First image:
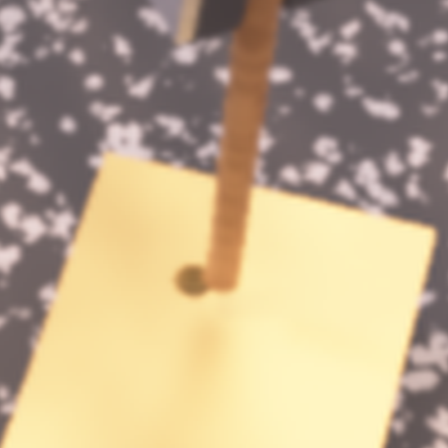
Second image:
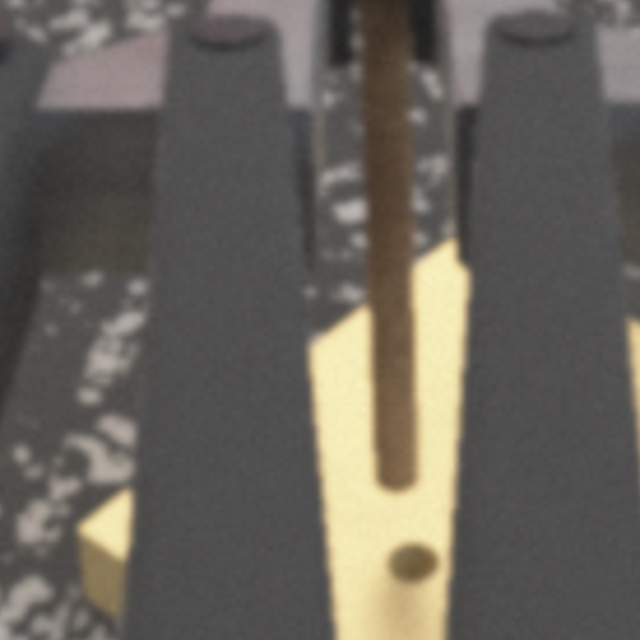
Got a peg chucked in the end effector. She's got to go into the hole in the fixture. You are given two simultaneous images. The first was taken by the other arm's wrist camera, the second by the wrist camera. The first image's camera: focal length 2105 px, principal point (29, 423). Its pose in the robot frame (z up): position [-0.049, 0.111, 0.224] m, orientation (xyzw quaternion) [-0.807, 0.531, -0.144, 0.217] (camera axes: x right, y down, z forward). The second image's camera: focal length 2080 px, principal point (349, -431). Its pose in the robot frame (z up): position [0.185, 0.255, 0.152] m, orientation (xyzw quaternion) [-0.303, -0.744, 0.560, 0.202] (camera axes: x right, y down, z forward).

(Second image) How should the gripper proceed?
Move the peg 1.1 mm right and 4.2 mm to the near side. Then slide it straight in.
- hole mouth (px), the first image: (193, 280)
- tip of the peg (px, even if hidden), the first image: (221, 281)
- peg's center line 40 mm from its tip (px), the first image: (252, 53)
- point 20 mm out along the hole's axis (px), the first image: (206, 177)
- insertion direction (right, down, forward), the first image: [0.00, 0.50, 0.86]
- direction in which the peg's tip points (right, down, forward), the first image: [0.00, 0.50, 0.87]
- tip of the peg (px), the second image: (396, 481)
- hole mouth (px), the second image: (412, 562)
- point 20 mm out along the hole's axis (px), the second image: (405, 364)
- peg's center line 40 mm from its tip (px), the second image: (384, 72)
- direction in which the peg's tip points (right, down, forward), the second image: [0.03, 0.96, 0.29]
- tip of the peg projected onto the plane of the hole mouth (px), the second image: (398, 527)
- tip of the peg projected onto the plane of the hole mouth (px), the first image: (218, 304)
